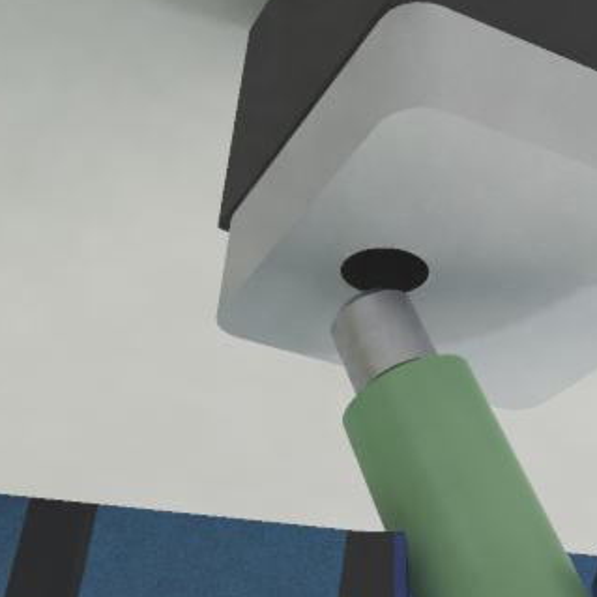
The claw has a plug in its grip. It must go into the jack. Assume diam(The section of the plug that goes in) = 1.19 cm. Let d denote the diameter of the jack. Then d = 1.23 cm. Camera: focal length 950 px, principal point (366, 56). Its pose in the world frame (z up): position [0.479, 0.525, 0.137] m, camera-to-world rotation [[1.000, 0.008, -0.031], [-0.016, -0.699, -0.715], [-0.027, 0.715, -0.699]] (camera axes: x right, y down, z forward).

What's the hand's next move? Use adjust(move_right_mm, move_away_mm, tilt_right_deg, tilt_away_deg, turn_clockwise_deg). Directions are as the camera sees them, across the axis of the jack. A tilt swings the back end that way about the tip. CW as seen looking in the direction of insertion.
adjust(2.5, -3.2, -24, 1, 0)
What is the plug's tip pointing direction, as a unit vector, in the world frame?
[-0.40, -0.01, -0.92]
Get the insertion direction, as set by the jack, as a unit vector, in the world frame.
[0.00, 0.00, -1.00]
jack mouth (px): (384, 271)
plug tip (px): (366, 306)
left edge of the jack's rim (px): (340, 270)
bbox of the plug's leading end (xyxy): [338, 287, 393, 325]
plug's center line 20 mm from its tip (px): (426, 438)
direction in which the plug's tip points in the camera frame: [-0.38, -0.65, 0.66]
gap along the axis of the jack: 3.6 mm
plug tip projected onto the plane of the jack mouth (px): (366, 283)
